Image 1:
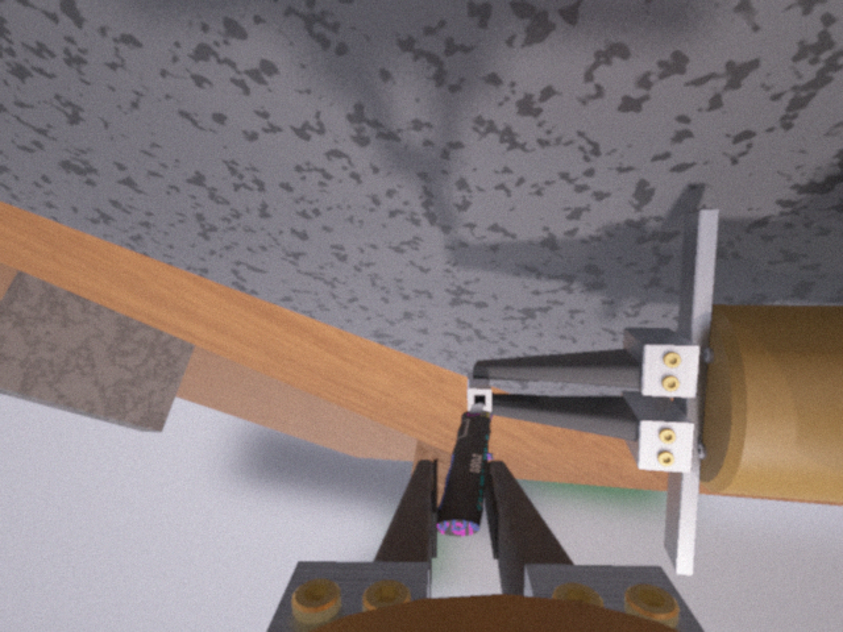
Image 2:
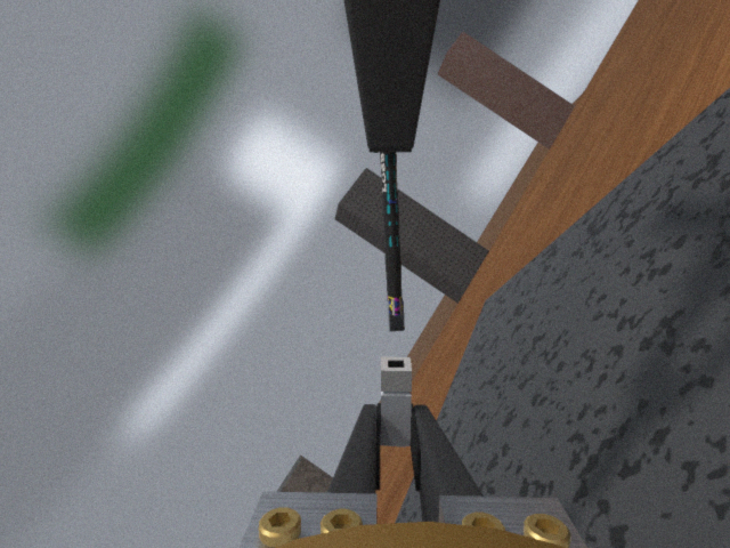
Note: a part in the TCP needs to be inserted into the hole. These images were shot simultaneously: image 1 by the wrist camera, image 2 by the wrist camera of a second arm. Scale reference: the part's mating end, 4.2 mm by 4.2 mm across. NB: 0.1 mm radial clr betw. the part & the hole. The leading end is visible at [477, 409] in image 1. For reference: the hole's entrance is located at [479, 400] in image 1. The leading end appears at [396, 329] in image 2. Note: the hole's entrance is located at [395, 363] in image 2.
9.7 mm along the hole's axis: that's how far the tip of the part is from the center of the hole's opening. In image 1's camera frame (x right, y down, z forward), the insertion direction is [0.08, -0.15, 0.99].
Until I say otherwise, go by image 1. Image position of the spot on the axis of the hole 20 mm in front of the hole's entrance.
[482, 420]
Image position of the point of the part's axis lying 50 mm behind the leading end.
[464, 488]
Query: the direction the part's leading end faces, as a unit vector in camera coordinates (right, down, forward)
[0.18, -0.20, 0.96]
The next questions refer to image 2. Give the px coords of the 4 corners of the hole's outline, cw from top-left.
[387, 359], [403, 360], [404, 367], [387, 367]
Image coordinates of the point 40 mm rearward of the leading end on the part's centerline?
[389, 176]
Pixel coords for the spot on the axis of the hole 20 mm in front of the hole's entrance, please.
[396, 293]
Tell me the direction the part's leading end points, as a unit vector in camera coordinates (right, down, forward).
[0.06, 0.99, 0.16]
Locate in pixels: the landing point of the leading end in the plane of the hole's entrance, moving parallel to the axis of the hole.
[395, 361]
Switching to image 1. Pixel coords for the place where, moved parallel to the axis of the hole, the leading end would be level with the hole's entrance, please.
[477, 400]
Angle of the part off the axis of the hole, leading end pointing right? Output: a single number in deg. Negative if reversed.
6
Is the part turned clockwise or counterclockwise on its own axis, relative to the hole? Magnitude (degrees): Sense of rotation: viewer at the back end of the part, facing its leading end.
Counterclockwise, 5 deg
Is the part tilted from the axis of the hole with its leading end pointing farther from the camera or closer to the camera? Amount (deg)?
Closer, 2 deg
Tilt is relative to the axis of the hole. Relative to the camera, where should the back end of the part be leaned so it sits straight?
Toward the camera
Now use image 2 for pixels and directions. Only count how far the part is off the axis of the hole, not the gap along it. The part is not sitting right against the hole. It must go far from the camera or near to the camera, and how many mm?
Near to the camera, by 1 mm.
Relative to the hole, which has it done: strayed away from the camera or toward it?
away
